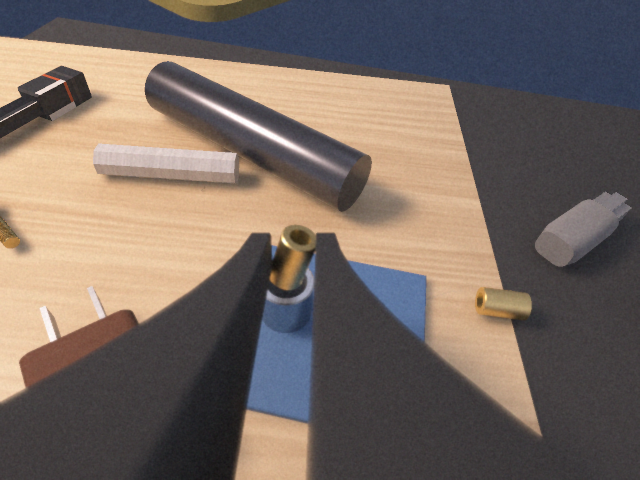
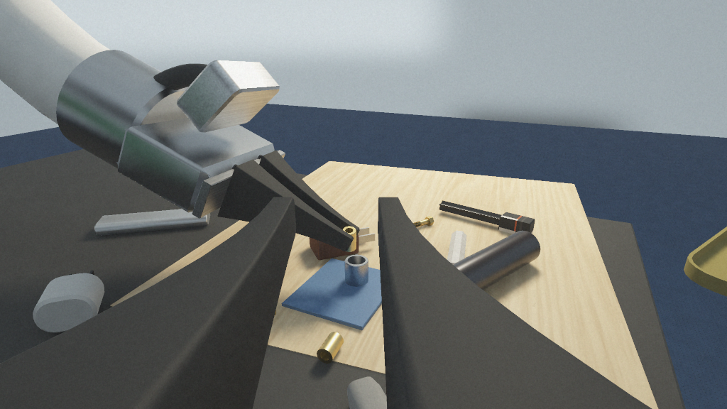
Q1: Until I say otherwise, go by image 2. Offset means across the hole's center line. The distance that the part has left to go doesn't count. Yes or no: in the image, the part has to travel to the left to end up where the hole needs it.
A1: No
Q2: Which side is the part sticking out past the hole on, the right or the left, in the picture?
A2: left
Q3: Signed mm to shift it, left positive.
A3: -4.8 mm
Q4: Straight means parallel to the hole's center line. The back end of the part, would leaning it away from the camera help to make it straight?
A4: Yes
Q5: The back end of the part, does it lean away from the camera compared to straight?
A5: No
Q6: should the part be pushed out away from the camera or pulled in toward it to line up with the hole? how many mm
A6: pulled in toward the camera, 1.4 mm
